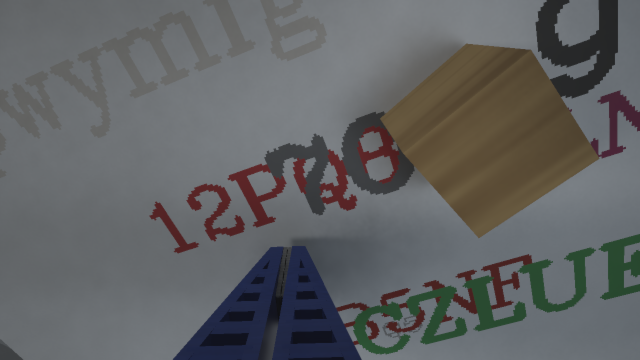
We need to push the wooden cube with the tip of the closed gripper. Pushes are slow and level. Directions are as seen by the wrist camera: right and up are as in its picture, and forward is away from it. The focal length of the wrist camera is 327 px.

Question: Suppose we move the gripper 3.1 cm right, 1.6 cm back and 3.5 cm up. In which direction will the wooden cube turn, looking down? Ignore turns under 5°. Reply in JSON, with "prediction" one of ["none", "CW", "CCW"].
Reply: {"prediction": "CW"}

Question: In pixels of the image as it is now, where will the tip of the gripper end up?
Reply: (408, 133)
